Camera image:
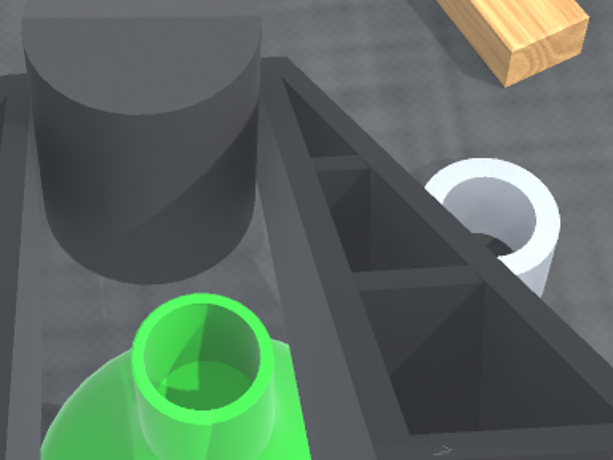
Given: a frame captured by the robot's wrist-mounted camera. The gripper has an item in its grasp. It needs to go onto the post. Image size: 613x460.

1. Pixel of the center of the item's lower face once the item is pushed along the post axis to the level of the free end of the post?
(169, 358)

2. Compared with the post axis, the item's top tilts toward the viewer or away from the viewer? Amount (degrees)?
4 degrees away

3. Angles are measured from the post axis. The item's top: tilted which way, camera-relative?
Away from the camera.

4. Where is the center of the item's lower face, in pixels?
(148, 196)

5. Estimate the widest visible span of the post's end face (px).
143

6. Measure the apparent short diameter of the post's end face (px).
130

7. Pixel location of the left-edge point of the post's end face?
(130, 362)

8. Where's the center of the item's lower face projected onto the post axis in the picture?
(187, 193)

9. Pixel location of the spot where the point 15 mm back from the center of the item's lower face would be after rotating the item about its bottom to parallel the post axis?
(137, 109)

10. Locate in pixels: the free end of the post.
(201, 355)

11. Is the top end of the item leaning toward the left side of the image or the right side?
Right side

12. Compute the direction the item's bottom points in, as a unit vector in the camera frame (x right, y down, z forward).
[0.08, 0.66, 0.75]

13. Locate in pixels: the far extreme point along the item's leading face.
(140, 114)

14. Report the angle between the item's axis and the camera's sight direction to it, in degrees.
36

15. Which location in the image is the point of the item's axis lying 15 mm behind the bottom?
(144, 98)
